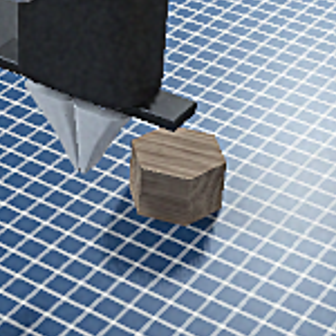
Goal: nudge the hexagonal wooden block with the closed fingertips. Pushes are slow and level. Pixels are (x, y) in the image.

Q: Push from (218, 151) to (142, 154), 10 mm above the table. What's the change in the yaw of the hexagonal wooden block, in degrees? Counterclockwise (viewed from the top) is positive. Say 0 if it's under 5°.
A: 52
